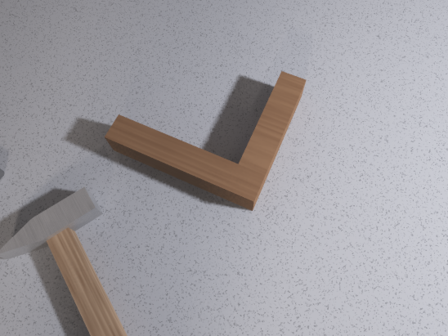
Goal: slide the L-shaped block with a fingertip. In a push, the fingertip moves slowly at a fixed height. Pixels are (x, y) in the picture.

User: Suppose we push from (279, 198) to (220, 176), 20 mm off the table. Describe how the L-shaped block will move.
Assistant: It slides, and turns clockwise by about 25° (seen from above).
